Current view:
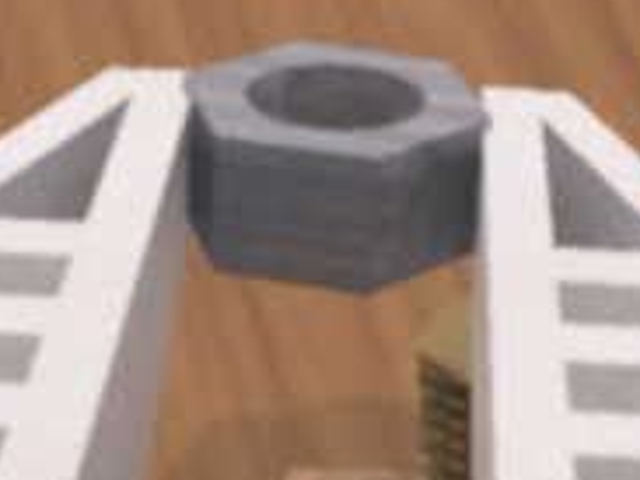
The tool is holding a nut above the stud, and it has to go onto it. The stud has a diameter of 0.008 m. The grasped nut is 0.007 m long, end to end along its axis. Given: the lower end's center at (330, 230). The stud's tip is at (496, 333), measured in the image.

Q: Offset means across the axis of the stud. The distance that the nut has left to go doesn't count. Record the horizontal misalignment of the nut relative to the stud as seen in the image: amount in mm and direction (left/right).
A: 8 mm left
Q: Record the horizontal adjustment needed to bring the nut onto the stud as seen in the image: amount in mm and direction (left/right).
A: 8 mm right
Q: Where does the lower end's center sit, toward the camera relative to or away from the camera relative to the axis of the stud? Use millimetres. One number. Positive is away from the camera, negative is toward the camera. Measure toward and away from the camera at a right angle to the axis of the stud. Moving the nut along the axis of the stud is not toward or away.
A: 0
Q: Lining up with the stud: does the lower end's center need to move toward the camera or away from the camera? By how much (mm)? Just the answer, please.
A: 0 mm
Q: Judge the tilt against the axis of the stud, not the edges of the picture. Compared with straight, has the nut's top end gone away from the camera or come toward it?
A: Away
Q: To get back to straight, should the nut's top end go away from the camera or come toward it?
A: Toward
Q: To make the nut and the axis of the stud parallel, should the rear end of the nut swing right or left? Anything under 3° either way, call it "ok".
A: Left
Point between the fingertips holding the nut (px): (337, 148)
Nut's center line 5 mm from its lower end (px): (334, 132)
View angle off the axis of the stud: 54.7°
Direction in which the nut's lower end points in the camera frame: [-0.06, 0.94, 0.35]
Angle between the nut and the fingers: 93.8°
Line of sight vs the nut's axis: 65.5°
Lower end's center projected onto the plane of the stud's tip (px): (335, 341)
